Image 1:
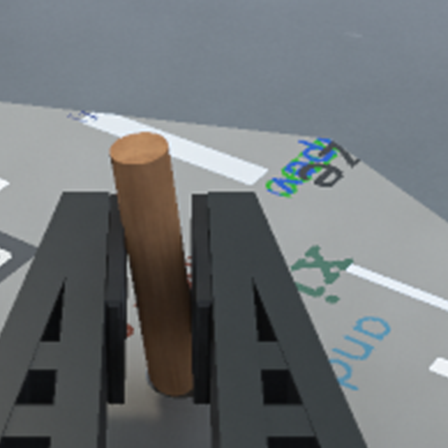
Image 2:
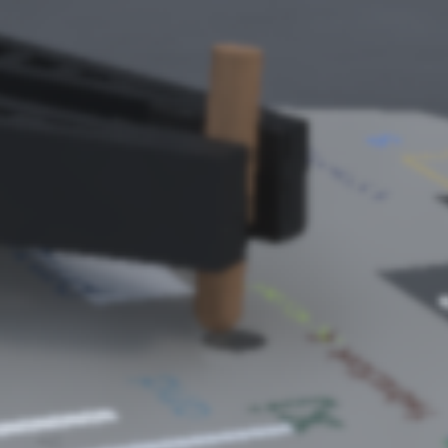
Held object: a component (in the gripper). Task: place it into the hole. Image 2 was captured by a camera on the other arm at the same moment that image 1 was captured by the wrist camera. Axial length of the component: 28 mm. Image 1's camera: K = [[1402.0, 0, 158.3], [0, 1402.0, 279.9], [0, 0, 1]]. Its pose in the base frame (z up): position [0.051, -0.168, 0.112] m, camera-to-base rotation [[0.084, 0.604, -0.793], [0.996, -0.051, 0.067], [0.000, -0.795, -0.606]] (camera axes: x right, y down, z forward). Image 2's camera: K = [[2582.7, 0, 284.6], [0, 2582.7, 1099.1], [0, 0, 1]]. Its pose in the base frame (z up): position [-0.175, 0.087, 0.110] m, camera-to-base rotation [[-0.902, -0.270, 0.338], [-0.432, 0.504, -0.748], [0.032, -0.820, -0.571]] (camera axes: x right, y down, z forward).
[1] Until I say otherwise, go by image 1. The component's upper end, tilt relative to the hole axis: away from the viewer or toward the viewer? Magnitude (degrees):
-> 0°
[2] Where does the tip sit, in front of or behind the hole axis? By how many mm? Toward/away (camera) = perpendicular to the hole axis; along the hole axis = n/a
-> 2.4 mm in front
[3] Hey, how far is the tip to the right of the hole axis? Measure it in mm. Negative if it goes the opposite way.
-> -0.2
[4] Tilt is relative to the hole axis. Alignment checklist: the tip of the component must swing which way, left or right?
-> left
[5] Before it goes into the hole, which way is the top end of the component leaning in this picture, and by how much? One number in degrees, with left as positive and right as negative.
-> 7°
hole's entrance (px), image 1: (179,375)
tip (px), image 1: (177,388)
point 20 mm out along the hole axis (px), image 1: (181,211)
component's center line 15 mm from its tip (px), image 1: (158,268)
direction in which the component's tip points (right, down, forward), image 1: [0.13, 0.79, 0.61]
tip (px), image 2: (216,331)
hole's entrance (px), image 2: (234,340)
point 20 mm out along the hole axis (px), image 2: (238,146)
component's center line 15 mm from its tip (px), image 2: (227,185)
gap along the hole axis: 0.4 mm
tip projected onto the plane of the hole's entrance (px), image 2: (216,335)
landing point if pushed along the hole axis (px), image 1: (177,391)
